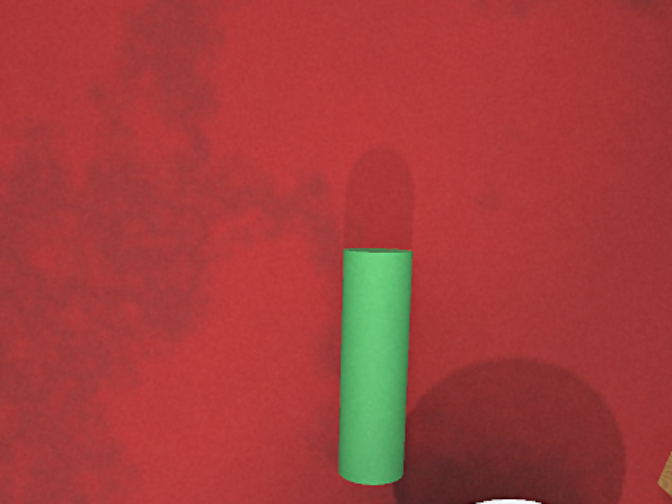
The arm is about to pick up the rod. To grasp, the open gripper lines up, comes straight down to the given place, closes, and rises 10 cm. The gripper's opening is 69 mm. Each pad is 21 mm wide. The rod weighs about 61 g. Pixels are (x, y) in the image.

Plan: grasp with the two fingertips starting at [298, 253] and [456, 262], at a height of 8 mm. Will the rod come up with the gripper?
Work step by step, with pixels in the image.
Way in: clear.
The fingers overlap it by 21 mm from their tips.
Width at the pads: 29 mm
Once gripped, the pads press on it head-on.
Weight: about 61 g
Center of mass: [374, 364], 45 mm horizontally from the middle of where it's gripped
The pads can hold that.
Answer: Yes.
